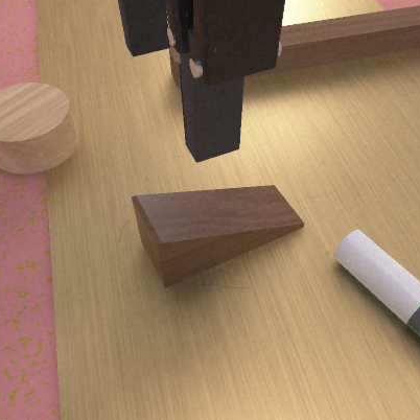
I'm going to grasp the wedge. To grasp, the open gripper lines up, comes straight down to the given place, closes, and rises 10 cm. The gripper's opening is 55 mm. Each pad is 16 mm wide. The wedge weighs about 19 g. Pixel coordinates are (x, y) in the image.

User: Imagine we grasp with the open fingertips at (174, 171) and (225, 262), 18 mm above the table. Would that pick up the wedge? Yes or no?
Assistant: Yes
